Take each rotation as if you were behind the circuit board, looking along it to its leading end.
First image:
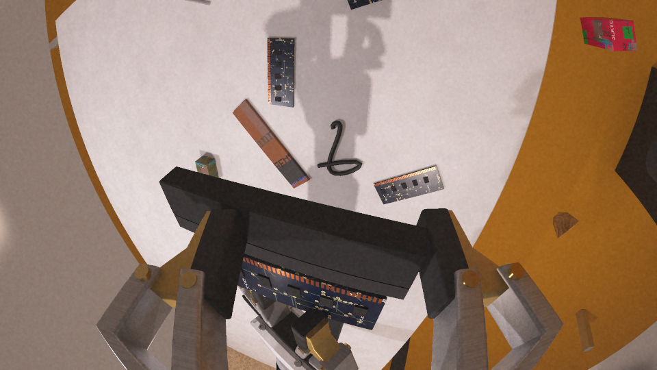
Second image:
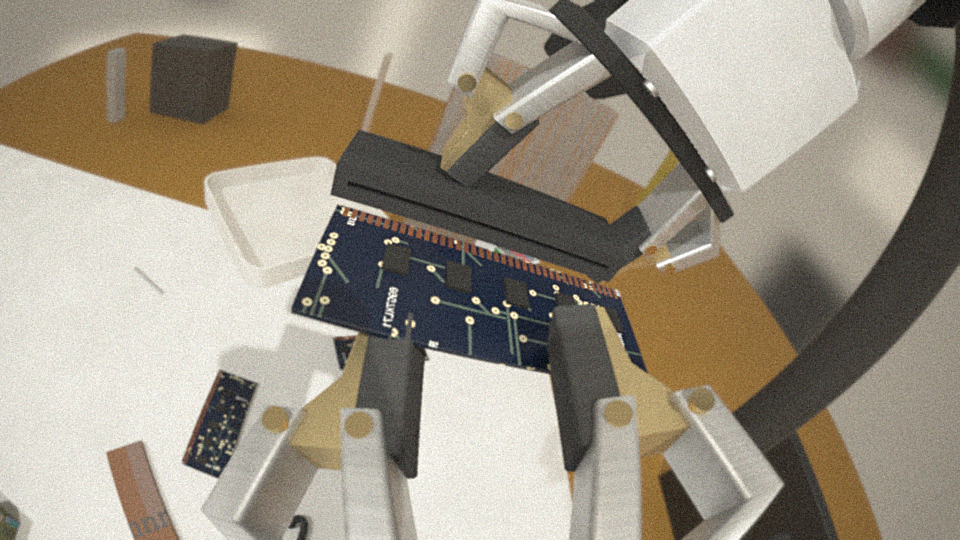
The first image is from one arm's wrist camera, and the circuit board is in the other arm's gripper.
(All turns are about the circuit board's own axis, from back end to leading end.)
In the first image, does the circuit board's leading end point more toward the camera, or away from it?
Toward
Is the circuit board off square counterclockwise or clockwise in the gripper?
Clockwise
